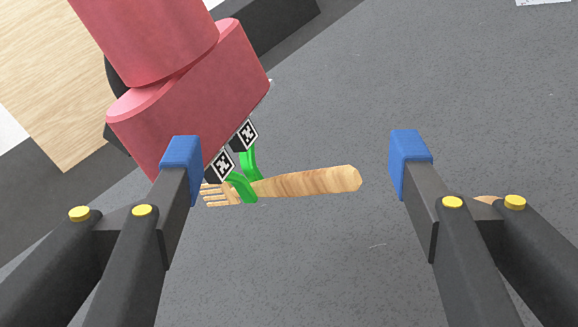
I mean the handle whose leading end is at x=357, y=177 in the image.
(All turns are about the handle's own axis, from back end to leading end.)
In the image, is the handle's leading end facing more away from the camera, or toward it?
Toward
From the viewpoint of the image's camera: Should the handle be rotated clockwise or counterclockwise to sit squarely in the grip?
Counterclockwise
